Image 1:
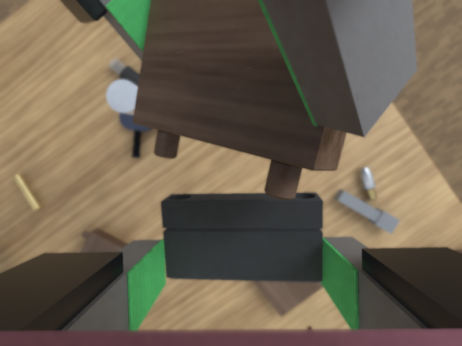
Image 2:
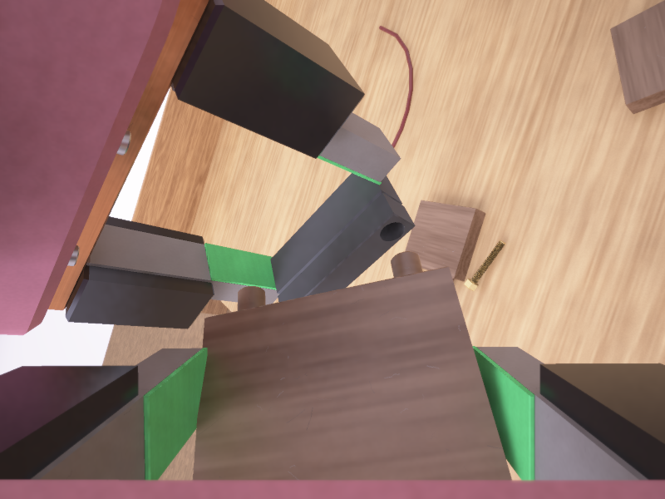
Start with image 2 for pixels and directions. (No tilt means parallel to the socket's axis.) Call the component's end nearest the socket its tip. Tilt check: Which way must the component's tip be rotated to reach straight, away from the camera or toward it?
The tip must be rotated 9° away from the camera.
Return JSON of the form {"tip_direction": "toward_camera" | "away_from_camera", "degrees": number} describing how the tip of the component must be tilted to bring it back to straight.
{"tip_direction": "away_from_camera", "degrees": 9}
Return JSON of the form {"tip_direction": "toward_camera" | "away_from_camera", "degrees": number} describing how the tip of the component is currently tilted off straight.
{"tip_direction": "toward_camera", "degrees": 9}
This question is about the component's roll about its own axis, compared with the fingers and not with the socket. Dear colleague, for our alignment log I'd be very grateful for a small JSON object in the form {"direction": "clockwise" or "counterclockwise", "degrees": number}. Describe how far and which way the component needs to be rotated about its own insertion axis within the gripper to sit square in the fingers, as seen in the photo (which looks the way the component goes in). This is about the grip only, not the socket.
{"direction": "clockwise", "degrees": 14}
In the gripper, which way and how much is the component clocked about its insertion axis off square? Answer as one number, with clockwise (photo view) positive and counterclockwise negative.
-14°
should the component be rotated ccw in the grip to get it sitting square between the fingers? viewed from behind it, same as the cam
no
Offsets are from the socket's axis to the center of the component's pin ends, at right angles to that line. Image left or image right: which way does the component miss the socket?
Image left
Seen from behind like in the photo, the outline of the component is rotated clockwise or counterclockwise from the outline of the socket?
clockwise
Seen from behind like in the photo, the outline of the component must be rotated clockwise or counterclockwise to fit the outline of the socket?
counterclockwise
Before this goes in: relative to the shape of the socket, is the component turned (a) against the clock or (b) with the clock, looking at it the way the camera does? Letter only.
b
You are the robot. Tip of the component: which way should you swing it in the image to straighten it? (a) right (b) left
b
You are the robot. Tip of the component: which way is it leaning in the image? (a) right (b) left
a
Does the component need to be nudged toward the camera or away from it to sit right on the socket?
Away from it
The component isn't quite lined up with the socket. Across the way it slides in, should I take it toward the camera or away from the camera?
away
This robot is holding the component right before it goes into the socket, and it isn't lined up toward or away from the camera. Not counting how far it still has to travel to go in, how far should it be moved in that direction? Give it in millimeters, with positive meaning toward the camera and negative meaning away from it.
-17 mm
